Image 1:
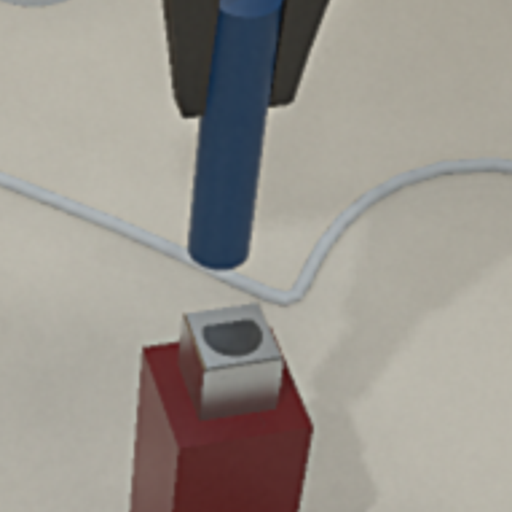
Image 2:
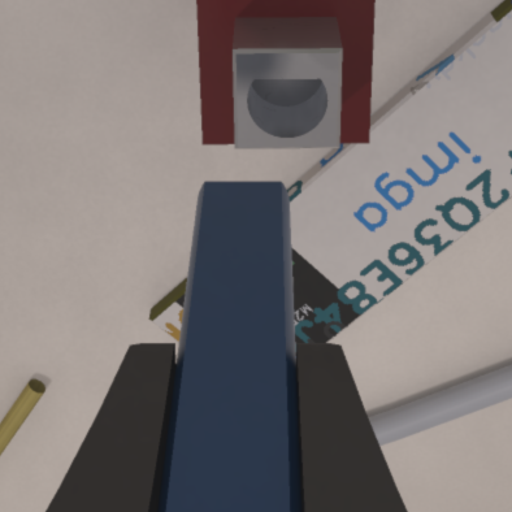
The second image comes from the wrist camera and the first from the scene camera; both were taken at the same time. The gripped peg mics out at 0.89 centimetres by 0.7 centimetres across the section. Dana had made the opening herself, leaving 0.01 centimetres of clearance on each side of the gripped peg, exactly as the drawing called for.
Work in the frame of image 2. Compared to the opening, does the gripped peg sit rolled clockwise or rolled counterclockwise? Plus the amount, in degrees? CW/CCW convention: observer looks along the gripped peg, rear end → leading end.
0 degrees
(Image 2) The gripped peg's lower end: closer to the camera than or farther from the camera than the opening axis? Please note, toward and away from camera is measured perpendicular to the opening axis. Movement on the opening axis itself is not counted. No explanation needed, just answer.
Farther
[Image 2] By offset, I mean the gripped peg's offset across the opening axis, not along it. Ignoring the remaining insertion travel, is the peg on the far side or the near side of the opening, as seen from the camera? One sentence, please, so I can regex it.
It is on the far side.
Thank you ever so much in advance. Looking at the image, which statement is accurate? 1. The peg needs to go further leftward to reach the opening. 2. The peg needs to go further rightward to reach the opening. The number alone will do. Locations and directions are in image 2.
2
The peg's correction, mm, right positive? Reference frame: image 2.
4.6 mm
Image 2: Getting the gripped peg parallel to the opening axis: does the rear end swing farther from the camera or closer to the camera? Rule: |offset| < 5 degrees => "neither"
neither
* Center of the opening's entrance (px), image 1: (232, 334)
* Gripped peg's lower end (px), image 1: (218, 248)
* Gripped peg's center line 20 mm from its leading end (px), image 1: (230, 141)
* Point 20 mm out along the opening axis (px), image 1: (244, 238)
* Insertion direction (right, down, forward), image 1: [0.02, 0.71, 0.70]
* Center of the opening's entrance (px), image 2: (287, 101)
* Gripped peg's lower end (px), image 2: (243, 205)
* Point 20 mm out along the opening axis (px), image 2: (290, 180)
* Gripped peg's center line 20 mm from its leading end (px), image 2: (238, 323)
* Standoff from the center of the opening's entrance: 20.9 mm
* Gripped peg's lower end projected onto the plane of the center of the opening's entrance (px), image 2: (247, 118)
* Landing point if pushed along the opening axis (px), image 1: (207, 349)
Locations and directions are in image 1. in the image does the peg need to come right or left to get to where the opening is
right
